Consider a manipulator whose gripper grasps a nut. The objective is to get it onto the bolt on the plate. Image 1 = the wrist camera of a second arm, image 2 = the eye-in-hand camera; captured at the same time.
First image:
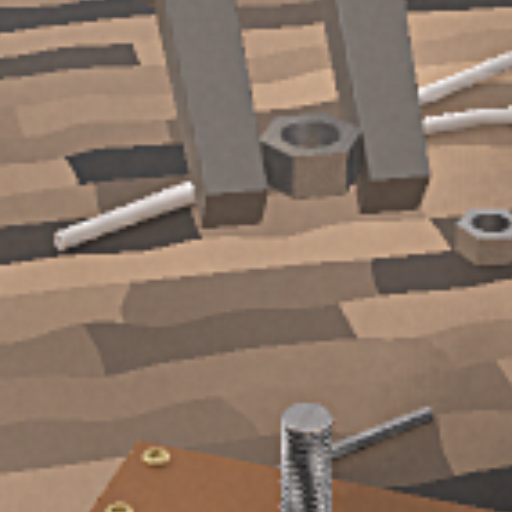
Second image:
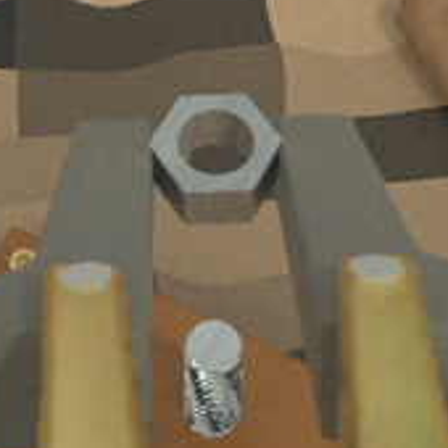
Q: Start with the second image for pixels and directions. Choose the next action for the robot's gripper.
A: It's lined up and straight, so guide it straight on.
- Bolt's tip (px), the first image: (306,416)
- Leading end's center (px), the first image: (310,177)
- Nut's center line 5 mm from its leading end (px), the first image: (310,146)
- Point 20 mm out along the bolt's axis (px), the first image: (308,301)
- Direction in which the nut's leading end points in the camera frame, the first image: [0.03, 0.88, 0.48]
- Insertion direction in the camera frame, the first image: [0.03, 0.88, 0.48]
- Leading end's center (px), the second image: (215,176)
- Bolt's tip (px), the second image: (213,345)
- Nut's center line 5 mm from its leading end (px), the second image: (215,151)
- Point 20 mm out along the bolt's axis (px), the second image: (214,268)
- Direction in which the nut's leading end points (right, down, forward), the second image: [0.00, 0.68, 0.73]
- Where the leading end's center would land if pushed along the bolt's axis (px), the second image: (213,344)
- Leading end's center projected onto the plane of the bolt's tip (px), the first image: (307,416)
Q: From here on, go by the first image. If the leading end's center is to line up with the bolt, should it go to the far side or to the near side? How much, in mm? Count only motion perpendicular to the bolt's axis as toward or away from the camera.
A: 0.2 mm to the far side
